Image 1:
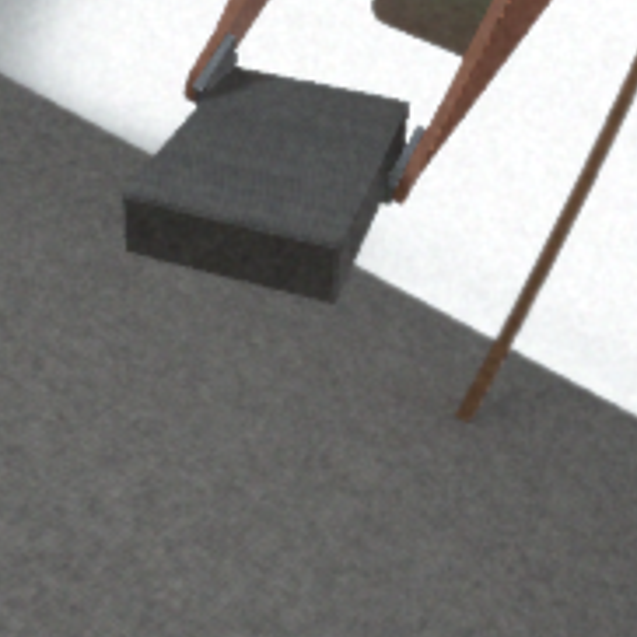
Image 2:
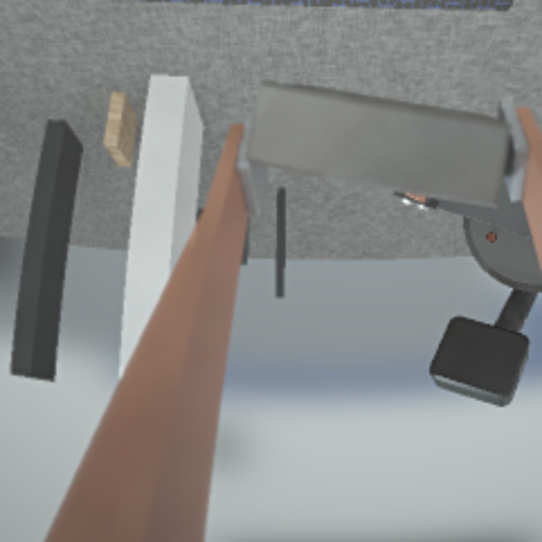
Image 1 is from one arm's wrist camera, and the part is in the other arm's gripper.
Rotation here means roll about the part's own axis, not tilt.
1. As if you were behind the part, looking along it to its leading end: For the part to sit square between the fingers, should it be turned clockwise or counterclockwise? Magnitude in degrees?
counterclockwise, 13°
